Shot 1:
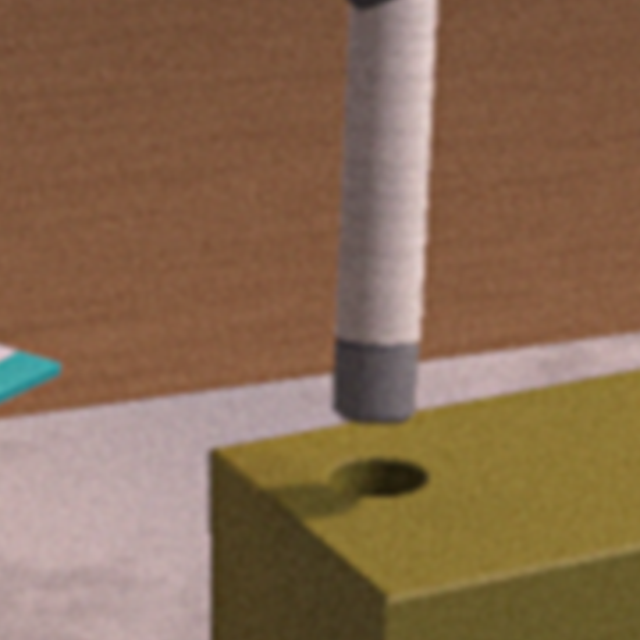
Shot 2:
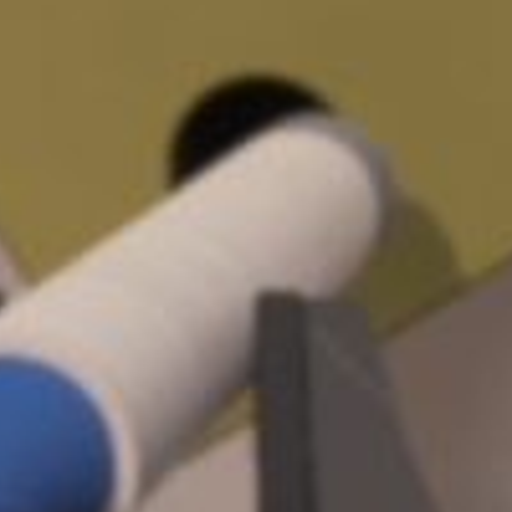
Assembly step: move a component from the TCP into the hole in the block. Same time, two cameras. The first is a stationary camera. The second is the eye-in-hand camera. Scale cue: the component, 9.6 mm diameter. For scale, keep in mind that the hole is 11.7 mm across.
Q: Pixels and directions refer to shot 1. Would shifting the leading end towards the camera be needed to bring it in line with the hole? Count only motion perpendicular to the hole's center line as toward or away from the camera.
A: no

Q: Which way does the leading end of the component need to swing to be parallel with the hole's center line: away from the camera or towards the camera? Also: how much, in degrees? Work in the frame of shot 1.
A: 11.1° away

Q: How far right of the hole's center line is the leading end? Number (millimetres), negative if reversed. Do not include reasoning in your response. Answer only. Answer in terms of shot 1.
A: -0.5
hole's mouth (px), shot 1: (376, 476)
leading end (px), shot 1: (373, 418)
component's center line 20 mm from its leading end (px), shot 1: (381, 244)
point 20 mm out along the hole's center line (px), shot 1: (378, 314)
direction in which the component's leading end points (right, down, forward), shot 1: [-0.05, 0.98, 0.20]
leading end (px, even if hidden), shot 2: (320, 192)
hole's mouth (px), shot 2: (260, 169)
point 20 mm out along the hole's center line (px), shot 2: (267, 221)
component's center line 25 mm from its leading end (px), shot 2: (247, 256)
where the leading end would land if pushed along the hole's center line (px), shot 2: (314, 171)
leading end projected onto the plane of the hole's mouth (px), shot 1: (372, 488)
